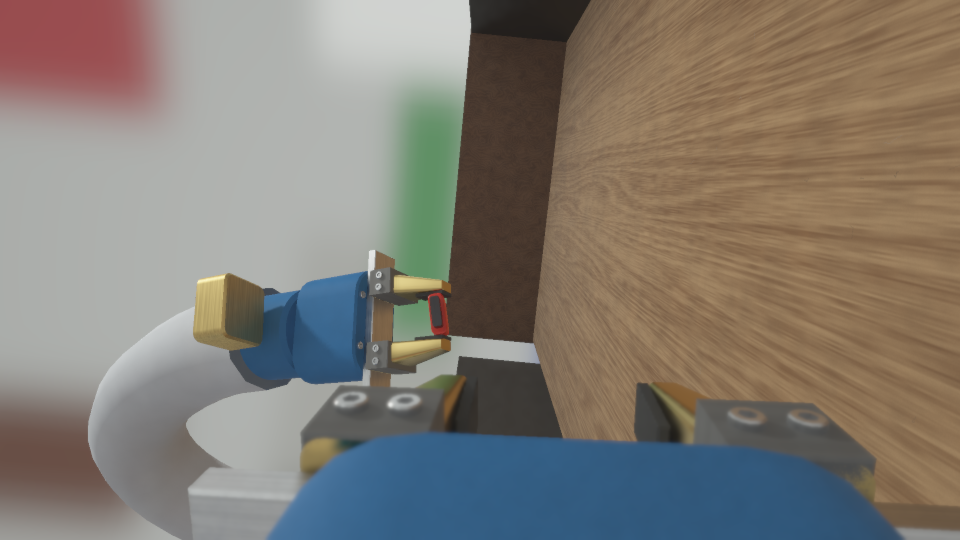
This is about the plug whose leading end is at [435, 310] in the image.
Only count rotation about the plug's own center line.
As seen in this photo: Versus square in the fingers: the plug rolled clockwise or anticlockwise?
anticlockwise
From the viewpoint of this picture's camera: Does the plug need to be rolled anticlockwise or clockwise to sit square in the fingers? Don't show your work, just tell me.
clockwise
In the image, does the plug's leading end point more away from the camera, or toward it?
toward
